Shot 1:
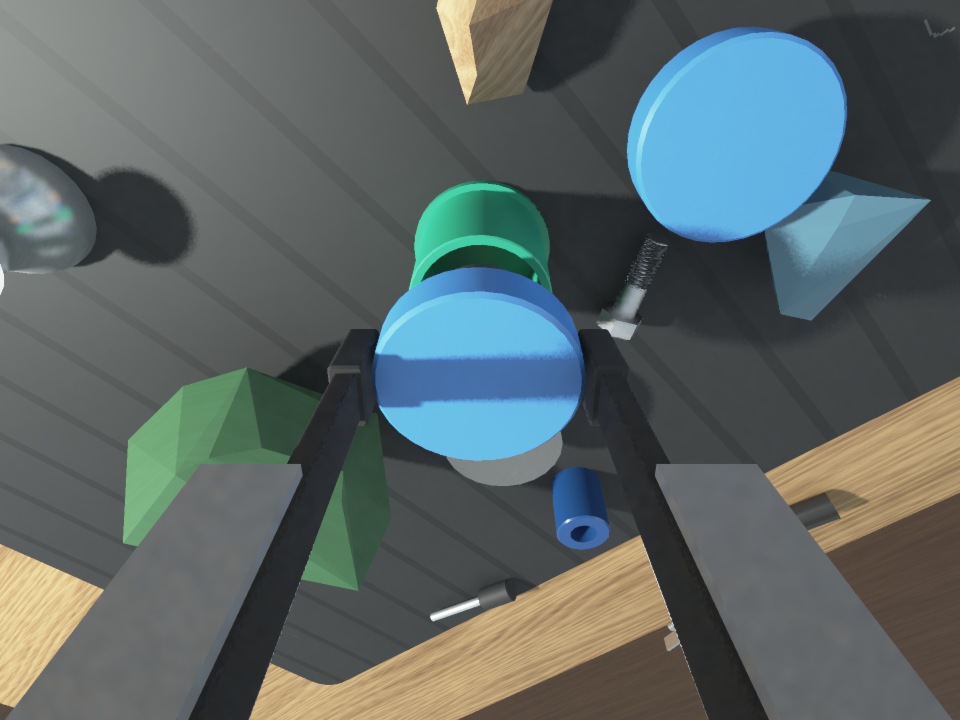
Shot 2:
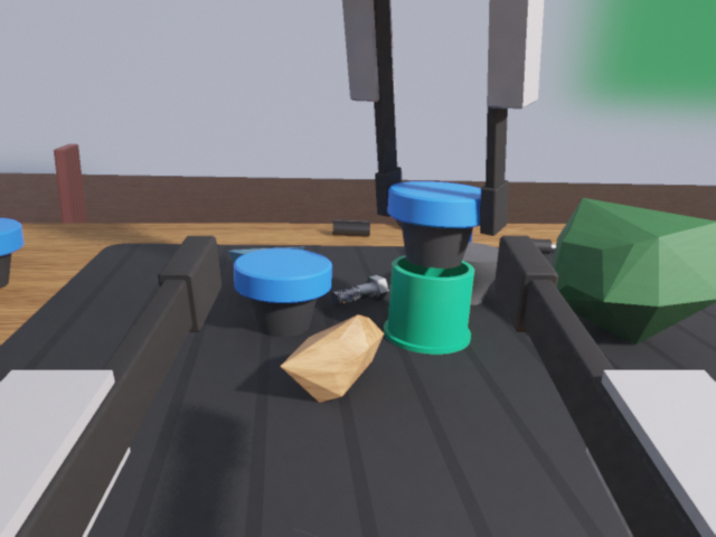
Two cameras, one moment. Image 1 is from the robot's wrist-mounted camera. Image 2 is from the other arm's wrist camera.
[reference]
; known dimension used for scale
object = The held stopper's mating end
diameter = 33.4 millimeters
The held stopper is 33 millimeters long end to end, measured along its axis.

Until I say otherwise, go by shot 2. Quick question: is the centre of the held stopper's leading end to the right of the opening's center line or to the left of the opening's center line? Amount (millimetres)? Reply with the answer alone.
0.0 mm

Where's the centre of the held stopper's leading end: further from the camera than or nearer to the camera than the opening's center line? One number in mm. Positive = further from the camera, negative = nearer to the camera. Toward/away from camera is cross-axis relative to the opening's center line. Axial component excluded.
0.0

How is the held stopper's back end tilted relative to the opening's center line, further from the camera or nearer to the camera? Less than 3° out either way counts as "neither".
neither
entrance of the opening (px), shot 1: [480, 303]
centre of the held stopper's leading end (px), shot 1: [480, 309]
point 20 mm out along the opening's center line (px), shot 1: [479, 345]
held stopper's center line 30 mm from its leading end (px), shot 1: [478, 378]
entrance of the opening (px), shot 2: [432, 265]
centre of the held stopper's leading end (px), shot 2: [433, 259]
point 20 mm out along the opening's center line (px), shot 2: [436, 224]
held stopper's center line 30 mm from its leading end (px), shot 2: [439, 197]
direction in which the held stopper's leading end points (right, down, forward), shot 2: [-0.05, 0.95, 0.31]
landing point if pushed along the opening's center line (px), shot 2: [432, 265]
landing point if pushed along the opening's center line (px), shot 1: [480, 303]

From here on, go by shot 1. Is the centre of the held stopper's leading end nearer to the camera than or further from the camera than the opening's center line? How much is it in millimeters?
0.0 mm
